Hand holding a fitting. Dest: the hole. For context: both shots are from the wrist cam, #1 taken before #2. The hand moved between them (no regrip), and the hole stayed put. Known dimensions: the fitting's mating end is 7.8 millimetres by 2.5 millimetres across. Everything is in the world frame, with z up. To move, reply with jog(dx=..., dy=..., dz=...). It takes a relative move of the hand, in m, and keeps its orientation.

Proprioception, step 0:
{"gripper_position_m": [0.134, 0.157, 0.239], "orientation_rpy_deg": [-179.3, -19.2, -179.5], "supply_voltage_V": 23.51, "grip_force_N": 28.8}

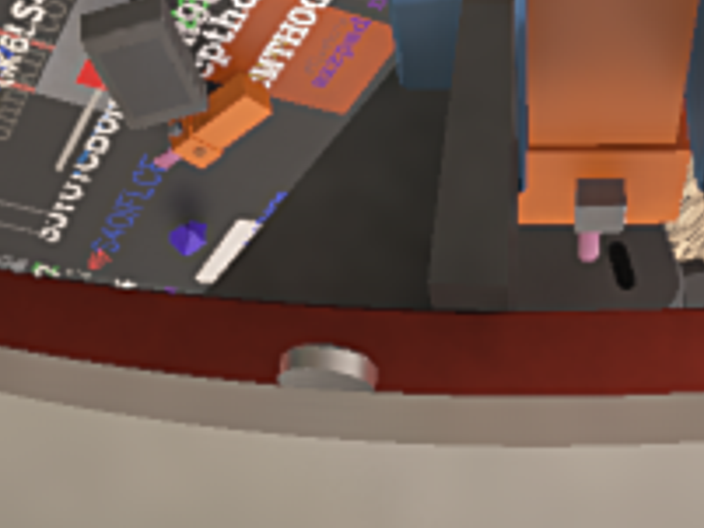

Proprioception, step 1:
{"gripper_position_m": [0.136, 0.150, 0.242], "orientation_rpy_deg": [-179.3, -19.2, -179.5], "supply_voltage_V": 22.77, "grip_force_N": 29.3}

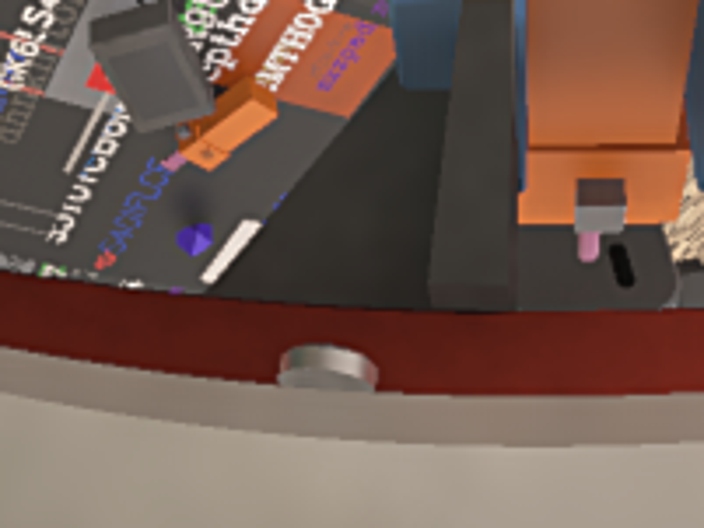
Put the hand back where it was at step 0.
jog(dx=-0.002, dy=0.007, dz=-0.003)
